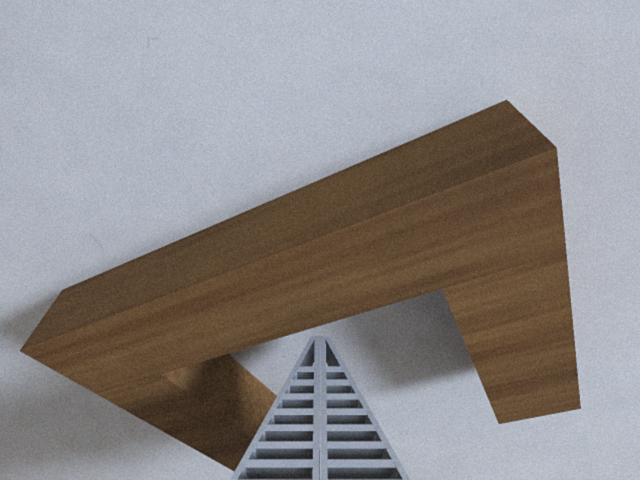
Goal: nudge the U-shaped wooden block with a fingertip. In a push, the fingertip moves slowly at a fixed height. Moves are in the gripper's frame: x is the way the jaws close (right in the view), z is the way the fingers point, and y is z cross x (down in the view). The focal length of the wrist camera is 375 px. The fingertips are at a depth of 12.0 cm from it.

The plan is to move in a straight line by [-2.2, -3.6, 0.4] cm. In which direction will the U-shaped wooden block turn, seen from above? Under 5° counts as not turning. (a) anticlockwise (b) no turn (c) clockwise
b
